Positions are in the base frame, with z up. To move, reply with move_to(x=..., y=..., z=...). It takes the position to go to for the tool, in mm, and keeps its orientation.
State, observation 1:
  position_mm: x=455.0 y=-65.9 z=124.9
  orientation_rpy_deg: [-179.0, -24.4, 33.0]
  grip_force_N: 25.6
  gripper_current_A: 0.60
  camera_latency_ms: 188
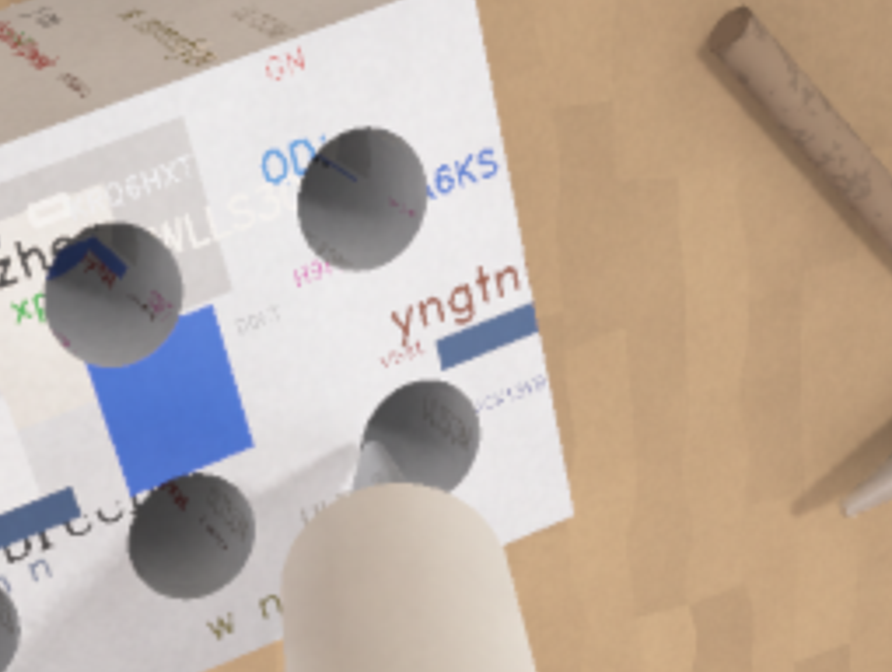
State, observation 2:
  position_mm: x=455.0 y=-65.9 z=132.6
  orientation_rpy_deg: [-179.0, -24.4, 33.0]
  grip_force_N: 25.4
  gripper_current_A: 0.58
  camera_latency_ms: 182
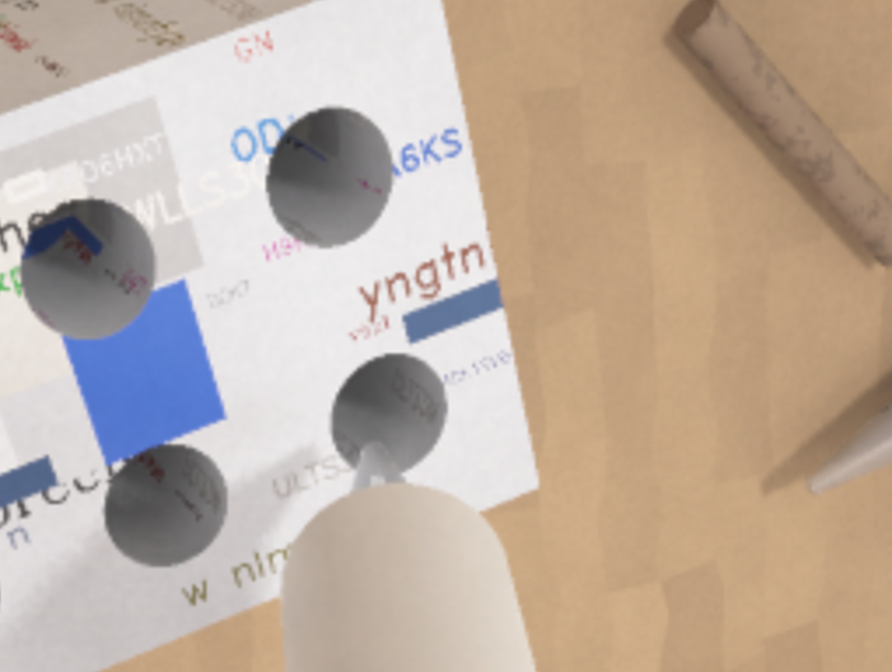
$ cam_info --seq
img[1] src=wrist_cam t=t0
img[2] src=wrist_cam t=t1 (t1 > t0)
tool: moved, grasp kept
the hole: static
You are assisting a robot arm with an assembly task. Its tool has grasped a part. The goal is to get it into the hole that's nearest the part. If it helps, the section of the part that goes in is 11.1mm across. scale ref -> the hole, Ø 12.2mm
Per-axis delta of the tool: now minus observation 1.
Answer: x=0.0 y=0.0 z=7.7
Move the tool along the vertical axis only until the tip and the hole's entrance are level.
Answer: move_to(x=455.0, y=-65.9, z=121.0)
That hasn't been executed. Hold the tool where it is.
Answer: move_to(x=455.0, y=-65.9, z=132.6)
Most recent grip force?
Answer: 25.4 N
